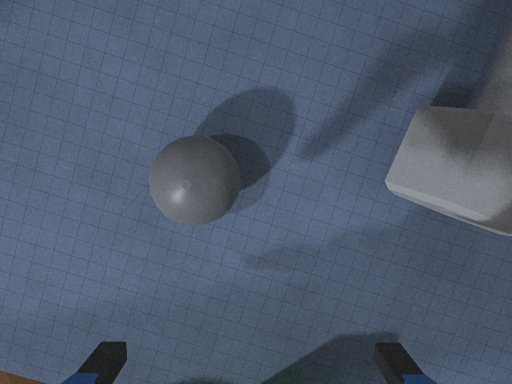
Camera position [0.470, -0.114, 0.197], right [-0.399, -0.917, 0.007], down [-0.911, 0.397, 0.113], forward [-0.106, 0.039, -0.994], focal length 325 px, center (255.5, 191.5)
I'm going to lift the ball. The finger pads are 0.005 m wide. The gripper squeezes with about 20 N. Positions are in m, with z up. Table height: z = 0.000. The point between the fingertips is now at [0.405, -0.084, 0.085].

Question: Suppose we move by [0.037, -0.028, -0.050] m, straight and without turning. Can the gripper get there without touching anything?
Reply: No

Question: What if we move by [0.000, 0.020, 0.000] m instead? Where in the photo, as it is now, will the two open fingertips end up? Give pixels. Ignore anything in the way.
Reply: [77, 372] and [322, 372]
